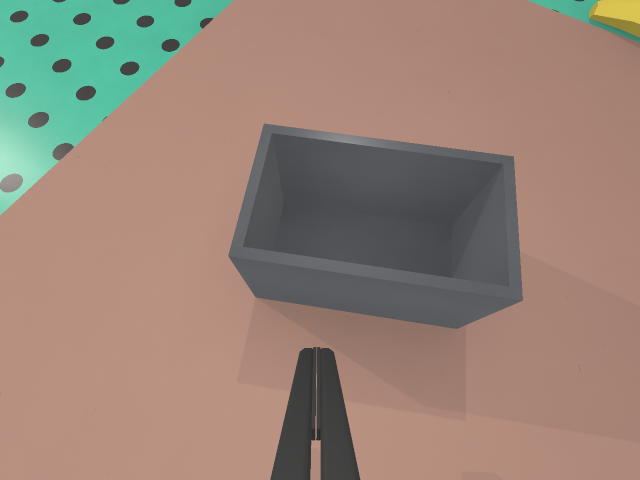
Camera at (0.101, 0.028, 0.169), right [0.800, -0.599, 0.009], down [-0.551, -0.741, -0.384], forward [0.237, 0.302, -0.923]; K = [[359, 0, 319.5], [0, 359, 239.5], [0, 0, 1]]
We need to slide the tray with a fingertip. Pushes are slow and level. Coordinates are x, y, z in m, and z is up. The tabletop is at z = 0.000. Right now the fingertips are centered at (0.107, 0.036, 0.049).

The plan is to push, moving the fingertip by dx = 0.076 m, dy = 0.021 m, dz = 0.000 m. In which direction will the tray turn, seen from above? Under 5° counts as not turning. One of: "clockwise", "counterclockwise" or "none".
counterclockwise

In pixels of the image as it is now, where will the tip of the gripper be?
(441, 184)

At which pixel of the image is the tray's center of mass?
(367, 239)
